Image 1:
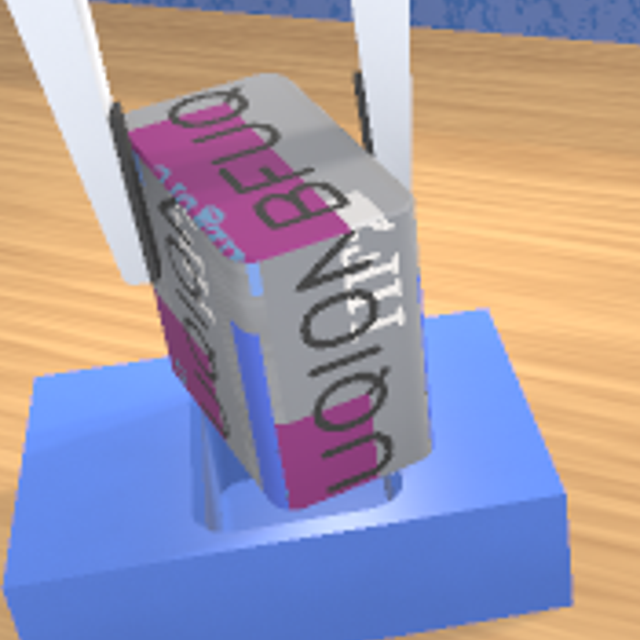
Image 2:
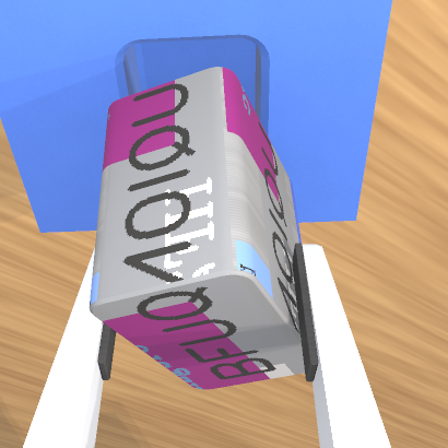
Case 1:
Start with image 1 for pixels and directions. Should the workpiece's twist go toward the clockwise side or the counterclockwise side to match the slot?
clockwise
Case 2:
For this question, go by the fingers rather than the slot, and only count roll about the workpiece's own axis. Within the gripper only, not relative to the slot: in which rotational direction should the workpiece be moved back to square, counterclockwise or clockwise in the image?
Clockwise
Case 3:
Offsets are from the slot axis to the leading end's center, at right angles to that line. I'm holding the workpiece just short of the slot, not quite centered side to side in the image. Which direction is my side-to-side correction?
Leftward.
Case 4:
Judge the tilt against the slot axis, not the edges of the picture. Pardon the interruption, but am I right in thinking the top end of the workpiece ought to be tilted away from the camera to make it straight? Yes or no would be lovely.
Yes
